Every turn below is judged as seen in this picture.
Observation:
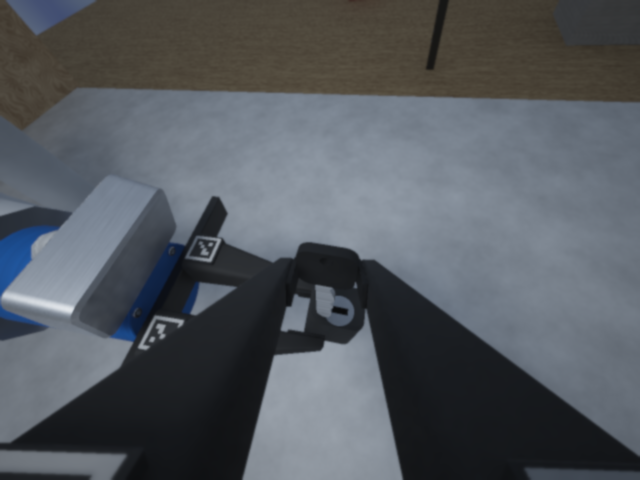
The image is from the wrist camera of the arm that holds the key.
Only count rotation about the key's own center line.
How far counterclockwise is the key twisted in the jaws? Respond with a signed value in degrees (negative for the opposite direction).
-10
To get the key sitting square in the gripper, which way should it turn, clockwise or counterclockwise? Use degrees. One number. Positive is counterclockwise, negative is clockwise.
10
